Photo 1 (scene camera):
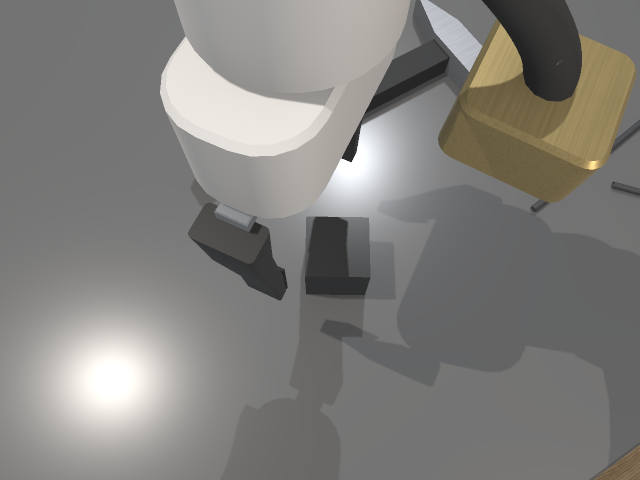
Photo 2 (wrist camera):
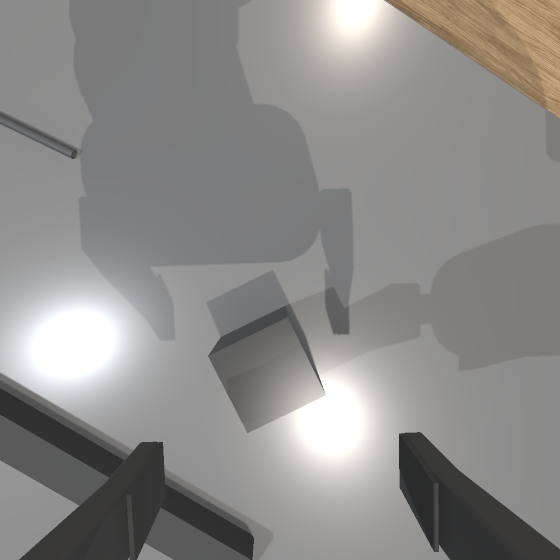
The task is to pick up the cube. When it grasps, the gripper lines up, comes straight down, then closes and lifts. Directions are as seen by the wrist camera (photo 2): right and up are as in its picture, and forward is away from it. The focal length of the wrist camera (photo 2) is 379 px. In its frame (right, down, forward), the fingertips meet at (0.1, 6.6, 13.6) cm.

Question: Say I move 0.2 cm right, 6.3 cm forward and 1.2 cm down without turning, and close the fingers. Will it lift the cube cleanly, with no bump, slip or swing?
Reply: No.
